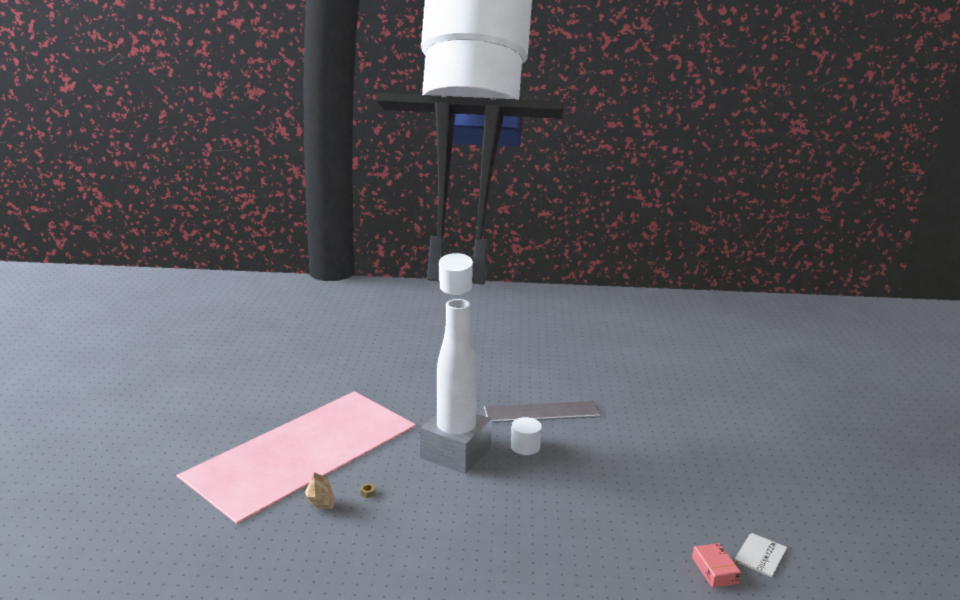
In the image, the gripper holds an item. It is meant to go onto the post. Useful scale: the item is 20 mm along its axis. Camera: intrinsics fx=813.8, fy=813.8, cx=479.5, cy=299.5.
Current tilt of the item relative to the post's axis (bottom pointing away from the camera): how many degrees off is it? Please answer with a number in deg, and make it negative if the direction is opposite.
11
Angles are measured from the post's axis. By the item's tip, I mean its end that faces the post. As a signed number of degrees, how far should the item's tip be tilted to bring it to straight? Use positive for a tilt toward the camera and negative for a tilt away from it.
+11°
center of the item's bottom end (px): [456, 285]
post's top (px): [458, 303]
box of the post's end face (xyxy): [446, 298, 470, 308]
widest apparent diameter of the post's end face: 24 px
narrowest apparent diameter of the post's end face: 10 px
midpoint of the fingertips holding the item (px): [456, 282]
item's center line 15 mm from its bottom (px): [455, 267]
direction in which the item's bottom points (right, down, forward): [0.00, 0.82, 0.57]
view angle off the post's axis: 66°
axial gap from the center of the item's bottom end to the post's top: 13.5 mm
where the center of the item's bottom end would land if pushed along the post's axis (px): [456, 303]
